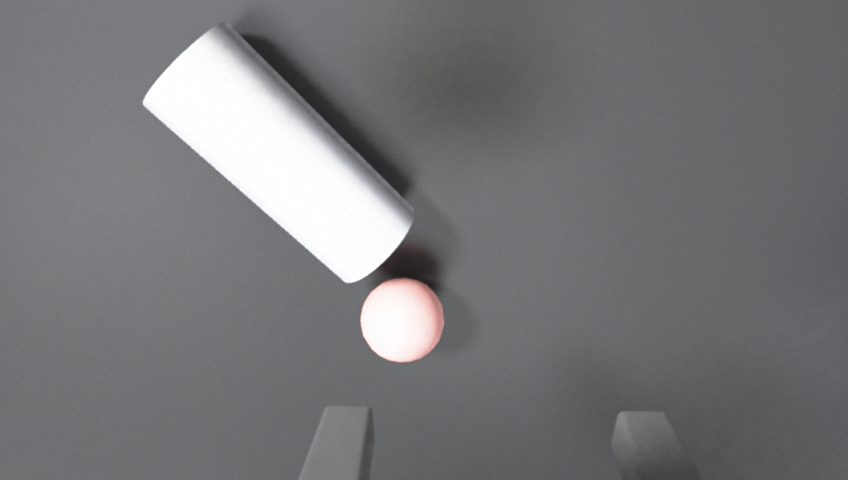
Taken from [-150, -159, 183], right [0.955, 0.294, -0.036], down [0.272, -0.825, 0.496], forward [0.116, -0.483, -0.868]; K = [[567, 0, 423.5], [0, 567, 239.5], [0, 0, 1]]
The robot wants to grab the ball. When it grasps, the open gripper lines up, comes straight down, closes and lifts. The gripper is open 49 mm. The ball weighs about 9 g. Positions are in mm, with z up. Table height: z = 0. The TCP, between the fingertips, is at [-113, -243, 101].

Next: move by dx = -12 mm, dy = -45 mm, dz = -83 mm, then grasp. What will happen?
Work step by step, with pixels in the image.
Open fingertips: [336, 323] and [469, 325]
Their height above the table: 17 mm
Way in: clear.
The fingers overlap it by 13 mm from their tips.
Width at the pads: 29 mm
Once gripped, the pads press on it about 10° from head-on.
Weight: about 9 g
Center of mass: [402, 319], 1 mm horizontally from the middle of where it's gripped
The pads can hold that.
Answer: It's held firmly, and lifts cleanly.

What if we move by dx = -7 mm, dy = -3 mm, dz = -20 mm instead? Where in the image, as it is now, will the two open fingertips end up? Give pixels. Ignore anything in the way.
[350, 362] and [558, 365]

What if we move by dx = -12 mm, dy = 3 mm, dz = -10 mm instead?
[328, 367] and [557, 370]
